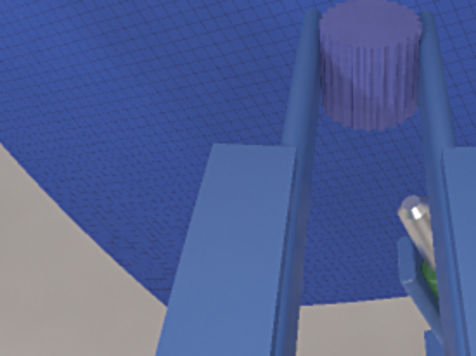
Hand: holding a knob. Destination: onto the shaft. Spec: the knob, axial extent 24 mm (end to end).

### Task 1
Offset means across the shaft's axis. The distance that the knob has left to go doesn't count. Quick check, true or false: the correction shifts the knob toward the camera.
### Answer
True

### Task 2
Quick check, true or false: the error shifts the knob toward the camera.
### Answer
False

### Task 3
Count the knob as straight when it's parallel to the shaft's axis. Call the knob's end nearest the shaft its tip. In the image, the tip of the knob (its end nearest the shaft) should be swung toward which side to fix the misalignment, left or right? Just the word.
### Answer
right

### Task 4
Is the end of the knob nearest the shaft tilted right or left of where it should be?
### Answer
left
